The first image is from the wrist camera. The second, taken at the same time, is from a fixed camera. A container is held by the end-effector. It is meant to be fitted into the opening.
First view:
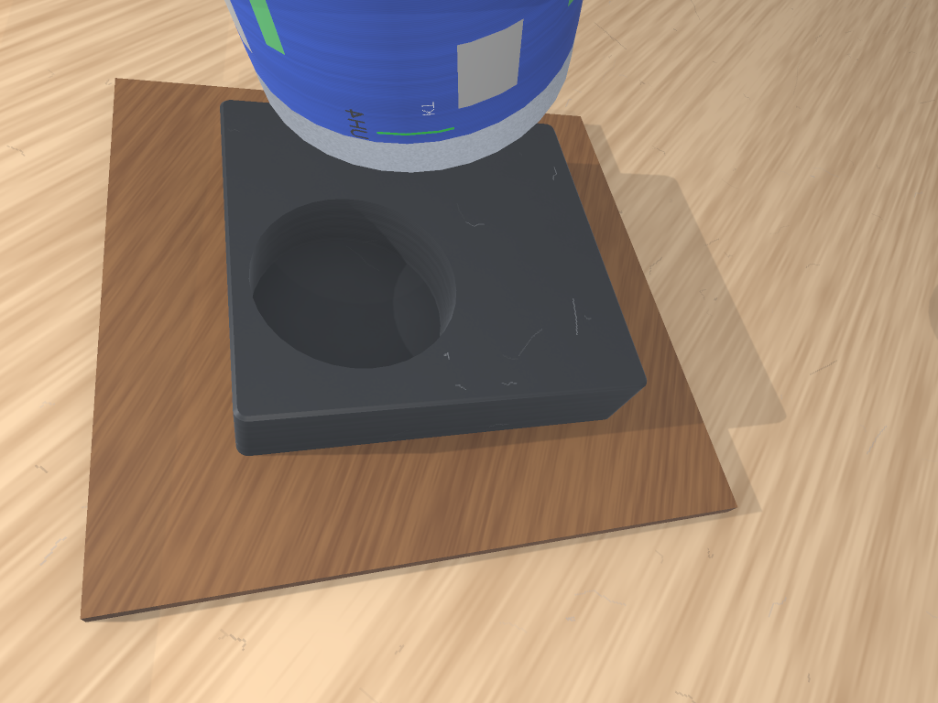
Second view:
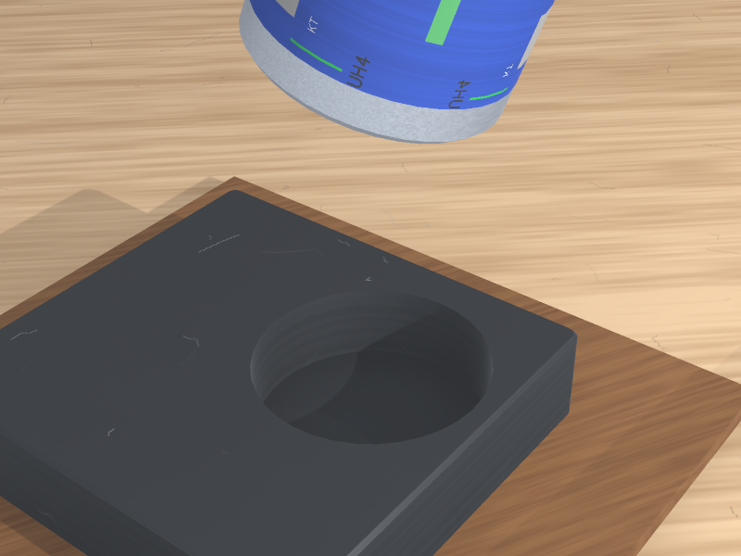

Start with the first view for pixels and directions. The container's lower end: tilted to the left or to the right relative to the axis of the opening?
right
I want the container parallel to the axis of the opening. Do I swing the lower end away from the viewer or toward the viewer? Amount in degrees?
toward, 13°
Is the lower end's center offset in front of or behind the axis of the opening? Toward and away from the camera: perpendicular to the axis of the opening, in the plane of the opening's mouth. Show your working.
The first view: lower end at (414, 46), opening at (357, 277)
The second view: lower end at (371, 65), opening at (371, 361)
Let g be the gap along the axis, d the offset away from the first view's camera, and s the offset to the right in the first view
s ≈ 1.2 mm
In the first view it looks 42.9 mm out along the axis: 0.59 g + 0.81 d = 42.9
In the second view it looks 59.7 mm out along the axis: 0.78 g - 0.35 d + 0.52 s = 59.7
Solving: g = 75.0 mm, d = -1.7 mm
So: in front
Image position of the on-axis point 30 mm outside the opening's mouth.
(373, 205)
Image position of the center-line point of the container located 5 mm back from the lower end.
(412, 24)
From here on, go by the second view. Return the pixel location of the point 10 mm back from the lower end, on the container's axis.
(387, 22)
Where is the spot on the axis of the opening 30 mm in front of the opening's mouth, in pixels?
(370, 255)
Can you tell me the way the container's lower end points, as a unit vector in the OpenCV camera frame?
[-0.31, 0.73, 0.61]
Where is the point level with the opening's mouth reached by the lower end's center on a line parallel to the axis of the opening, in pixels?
(374, 355)
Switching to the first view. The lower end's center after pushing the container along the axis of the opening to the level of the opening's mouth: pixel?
(360, 283)
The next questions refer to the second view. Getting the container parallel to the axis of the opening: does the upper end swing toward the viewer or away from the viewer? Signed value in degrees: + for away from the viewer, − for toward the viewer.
+5
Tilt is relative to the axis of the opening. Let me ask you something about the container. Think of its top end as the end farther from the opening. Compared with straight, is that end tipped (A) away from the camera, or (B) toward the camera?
B
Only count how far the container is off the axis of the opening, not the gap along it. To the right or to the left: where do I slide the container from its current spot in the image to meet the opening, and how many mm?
To the left, 0.8 mm
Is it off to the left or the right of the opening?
right
